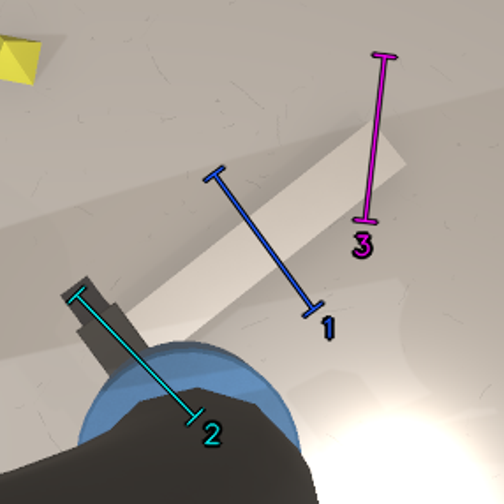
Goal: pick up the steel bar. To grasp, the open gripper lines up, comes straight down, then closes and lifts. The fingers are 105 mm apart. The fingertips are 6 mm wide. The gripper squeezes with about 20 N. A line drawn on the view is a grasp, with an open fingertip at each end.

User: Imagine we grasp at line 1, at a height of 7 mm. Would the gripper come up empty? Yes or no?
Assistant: No
